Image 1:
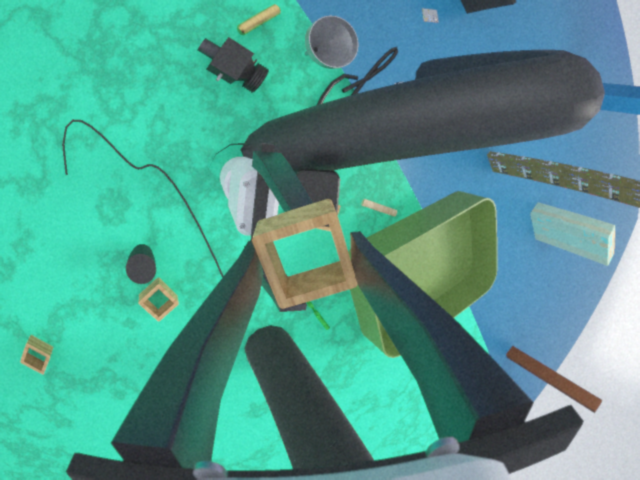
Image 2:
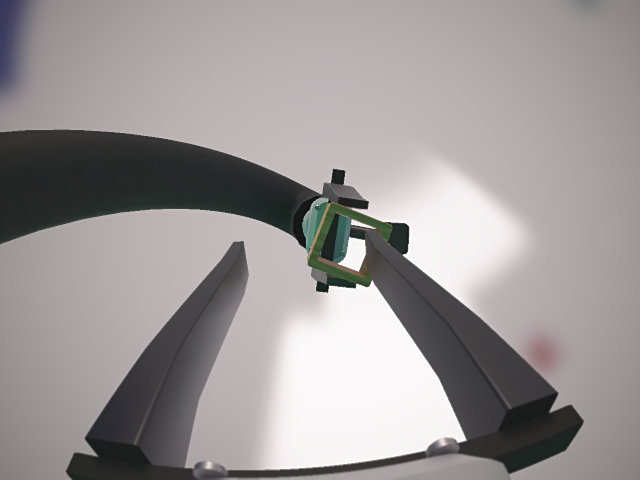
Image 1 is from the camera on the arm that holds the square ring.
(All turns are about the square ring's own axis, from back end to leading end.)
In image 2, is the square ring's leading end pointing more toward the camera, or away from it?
toward
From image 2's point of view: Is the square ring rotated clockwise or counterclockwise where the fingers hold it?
clockwise
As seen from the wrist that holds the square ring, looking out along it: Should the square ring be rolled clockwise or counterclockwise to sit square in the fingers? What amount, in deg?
13 degrees clockwise
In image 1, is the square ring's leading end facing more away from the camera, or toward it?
away
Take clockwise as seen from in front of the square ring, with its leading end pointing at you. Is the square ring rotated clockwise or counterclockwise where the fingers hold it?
clockwise
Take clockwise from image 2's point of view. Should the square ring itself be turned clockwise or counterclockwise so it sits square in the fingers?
counterclockwise
